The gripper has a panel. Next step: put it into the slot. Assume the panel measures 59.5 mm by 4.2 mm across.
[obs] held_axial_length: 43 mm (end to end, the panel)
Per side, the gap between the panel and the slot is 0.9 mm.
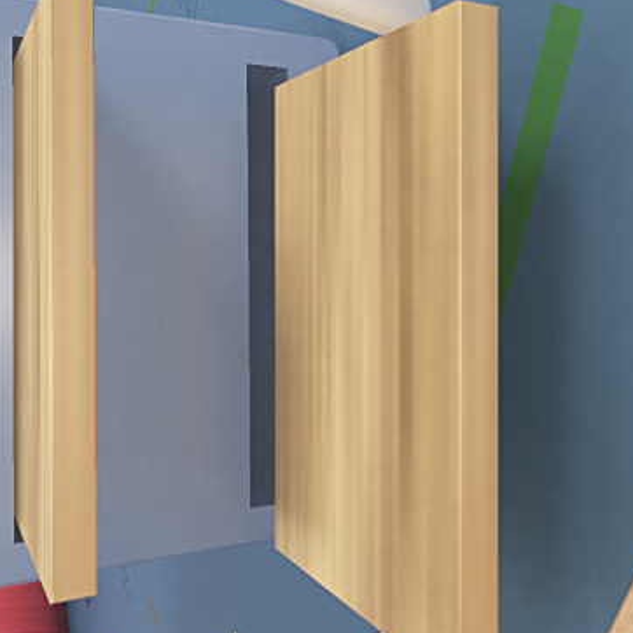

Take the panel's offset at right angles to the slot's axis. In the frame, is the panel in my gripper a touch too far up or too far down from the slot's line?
down
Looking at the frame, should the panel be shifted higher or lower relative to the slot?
Higher
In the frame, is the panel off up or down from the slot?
down
